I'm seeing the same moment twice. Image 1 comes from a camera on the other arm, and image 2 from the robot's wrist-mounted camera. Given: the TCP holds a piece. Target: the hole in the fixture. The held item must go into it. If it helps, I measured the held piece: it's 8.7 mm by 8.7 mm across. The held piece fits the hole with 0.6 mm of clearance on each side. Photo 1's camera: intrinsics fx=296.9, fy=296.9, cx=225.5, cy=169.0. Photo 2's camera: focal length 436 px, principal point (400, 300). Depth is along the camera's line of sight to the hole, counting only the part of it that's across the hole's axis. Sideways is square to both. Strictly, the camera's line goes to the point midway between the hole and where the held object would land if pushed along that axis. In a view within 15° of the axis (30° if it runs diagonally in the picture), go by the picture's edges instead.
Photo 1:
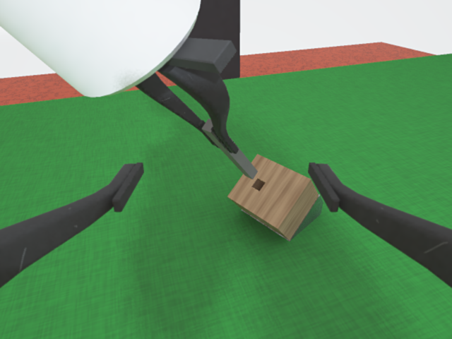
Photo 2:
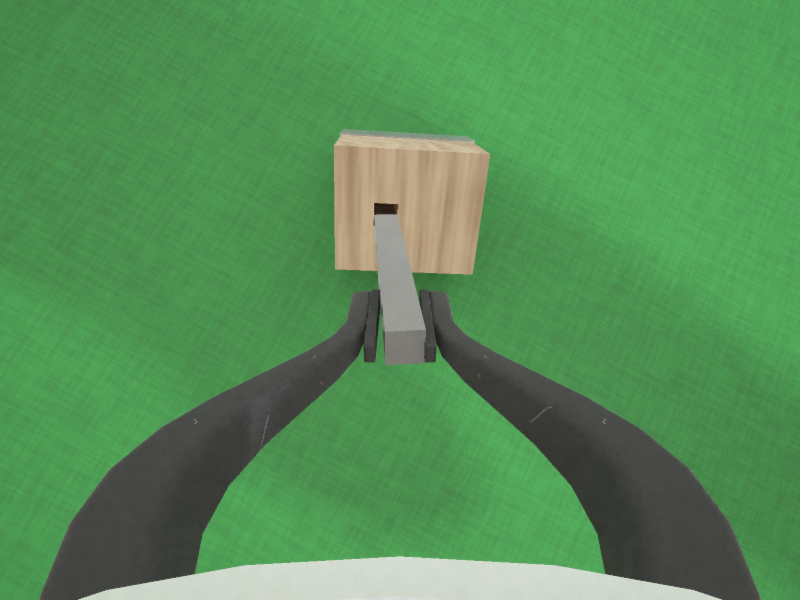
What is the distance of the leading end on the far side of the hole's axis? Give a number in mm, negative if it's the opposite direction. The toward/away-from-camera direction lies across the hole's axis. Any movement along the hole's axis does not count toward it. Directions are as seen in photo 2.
-2
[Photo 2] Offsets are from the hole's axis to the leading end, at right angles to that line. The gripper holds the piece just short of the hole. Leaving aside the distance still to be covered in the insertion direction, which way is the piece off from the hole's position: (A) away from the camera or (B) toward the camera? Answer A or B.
B
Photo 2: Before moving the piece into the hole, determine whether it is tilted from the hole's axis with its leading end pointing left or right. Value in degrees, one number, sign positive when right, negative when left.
-2
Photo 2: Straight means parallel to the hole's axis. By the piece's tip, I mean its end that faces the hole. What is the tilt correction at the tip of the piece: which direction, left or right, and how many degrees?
Right, 2°
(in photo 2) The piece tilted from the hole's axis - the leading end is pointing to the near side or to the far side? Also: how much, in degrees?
2 degrees to the near side
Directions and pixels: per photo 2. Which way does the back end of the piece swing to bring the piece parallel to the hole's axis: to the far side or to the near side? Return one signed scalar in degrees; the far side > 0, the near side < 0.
-2
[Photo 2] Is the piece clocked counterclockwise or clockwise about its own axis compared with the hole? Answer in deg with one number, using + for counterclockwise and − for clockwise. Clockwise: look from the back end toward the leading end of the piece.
3
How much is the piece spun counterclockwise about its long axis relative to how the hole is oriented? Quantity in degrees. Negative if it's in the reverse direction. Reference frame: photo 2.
3
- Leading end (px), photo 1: (251, 173)
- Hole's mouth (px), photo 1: (258, 184)
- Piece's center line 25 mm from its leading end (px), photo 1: (240, 161)
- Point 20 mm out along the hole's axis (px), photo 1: (250, 175)
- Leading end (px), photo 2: (386, 225)
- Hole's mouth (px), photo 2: (385, 215)
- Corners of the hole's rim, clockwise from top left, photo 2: (374, 203), (398, 204), (396, 227), (373, 226)
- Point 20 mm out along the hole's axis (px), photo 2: (386, 230)
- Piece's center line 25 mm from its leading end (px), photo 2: (389, 250)
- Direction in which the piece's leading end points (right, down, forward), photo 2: [-0.08, -0.48, 0.88]
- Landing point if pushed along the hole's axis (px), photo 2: (385, 211)
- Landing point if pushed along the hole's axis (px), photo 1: (259, 183)
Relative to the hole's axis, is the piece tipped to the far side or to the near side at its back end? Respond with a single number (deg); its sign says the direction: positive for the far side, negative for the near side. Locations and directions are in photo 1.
-3
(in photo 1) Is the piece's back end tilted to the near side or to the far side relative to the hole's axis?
Near side
